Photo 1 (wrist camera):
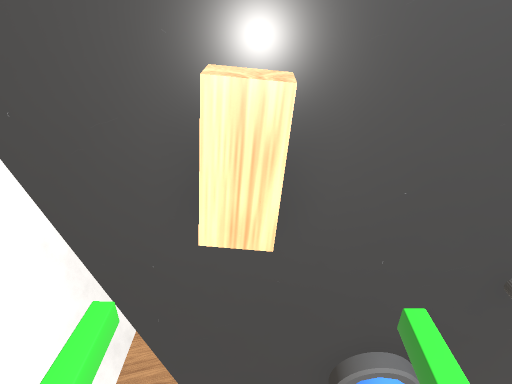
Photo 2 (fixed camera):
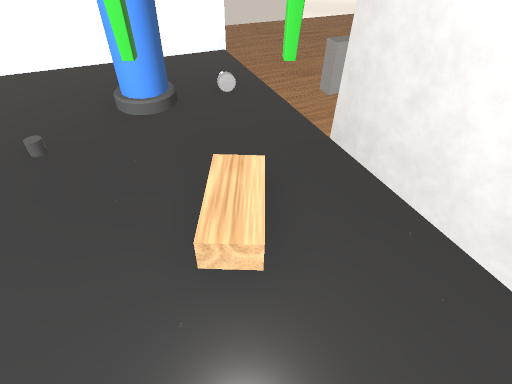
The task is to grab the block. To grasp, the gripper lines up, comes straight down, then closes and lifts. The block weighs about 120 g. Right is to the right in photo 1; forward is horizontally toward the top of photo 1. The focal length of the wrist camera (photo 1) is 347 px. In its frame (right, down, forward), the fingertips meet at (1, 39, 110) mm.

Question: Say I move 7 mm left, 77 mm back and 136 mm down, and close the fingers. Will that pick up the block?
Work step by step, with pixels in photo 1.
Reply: Open fingertips: (192, 242) and (309, 245)
Their height above the table: 12 mm
Way in: clear.
Between the pads: nothing. They close 5 mm to the side of it.
Answer: No

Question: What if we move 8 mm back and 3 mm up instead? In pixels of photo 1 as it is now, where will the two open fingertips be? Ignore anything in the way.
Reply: (119, 336) and (397, 343)

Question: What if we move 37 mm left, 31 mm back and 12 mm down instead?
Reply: (50, 340) and (277, 345)

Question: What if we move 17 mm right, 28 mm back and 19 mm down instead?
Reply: (190, 324) and (413, 330)

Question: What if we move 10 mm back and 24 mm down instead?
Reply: (144, 282) and (373, 287)

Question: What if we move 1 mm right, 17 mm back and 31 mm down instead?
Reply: (155, 281) and (369, 286)

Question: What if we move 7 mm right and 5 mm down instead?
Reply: (144, 300) and (417, 307)

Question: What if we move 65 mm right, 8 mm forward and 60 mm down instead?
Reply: (303, 197) and (502, 200)
